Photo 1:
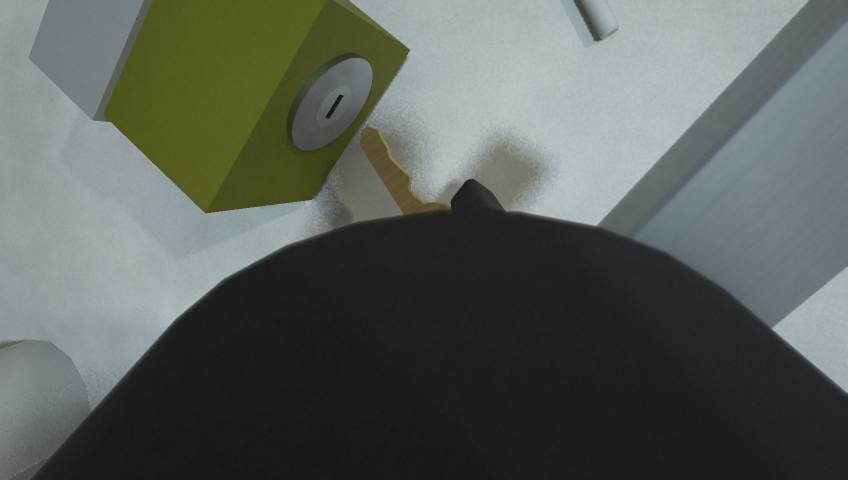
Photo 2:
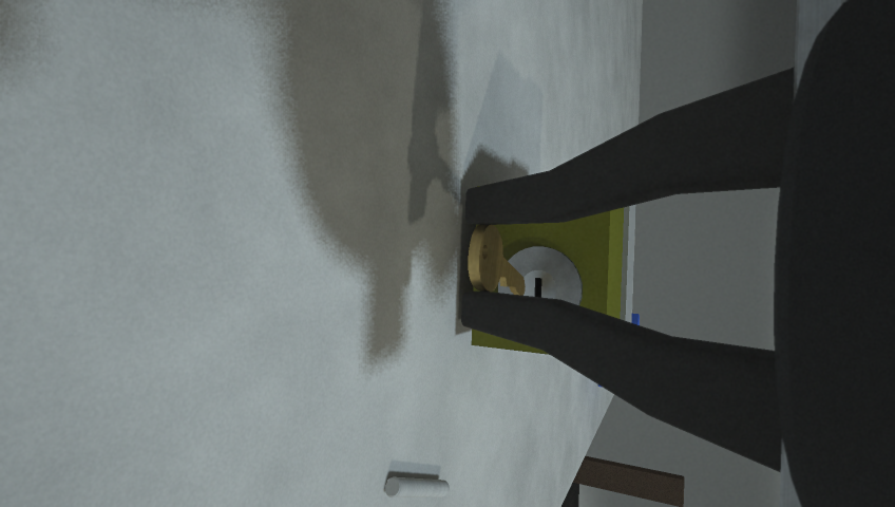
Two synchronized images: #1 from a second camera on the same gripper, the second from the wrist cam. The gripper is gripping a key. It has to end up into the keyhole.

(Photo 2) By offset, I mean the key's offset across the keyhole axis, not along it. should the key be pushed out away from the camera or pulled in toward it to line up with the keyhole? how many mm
pulled in toward the camera, 3.0 mm
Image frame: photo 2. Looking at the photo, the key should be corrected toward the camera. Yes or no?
Yes
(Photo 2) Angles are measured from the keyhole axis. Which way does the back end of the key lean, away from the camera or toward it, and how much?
Toward the camera, 3 degrees.
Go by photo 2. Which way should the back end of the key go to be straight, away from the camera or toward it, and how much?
Away from the camera, 3 degrees.
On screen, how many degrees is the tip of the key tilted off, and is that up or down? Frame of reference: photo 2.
17°, down
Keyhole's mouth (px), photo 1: (334, 106)
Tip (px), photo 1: (365, 129)
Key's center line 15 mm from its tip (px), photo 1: (393, 173)
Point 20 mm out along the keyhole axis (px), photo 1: (386, 151)
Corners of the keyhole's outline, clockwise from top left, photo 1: (339, 94), (343, 95), (329, 118), (324, 117)
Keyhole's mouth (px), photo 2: (538, 288)
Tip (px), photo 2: (521, 290)
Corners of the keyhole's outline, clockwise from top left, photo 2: (535, 277), (542, 278), (541, 299), (534, 299)
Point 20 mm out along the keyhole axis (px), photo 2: (521, 291)
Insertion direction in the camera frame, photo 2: [0.43, 0.02, 0.90]
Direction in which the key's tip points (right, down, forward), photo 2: [0.40, 0.31, 0.86]
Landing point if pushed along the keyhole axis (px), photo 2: (530, 288)
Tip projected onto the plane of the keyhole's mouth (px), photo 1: (340, 107)
